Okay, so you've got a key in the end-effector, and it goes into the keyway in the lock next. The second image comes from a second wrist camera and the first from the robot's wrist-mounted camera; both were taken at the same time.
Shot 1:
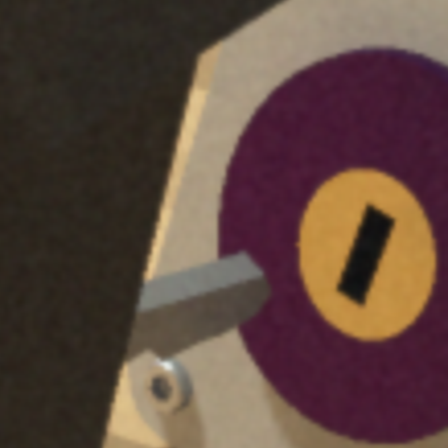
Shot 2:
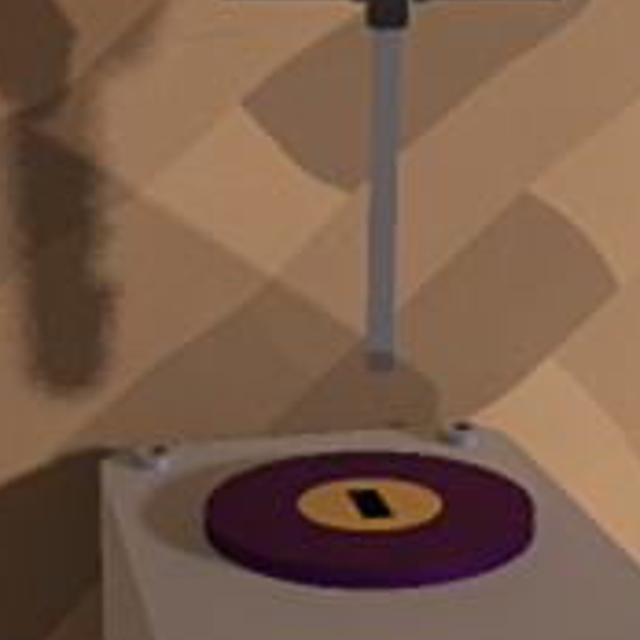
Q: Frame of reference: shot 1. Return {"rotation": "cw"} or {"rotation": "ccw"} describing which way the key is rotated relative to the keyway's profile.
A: {"rotation": "cw"}
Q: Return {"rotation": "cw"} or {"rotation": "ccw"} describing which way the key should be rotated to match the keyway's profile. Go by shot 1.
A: {"rotation": "ccw"}
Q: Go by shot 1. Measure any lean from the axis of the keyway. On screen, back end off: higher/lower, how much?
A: Higher, 2°
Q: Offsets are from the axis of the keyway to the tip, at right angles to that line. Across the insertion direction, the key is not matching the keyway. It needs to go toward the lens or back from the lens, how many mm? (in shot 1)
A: Toward the lens, 0.8 mm.
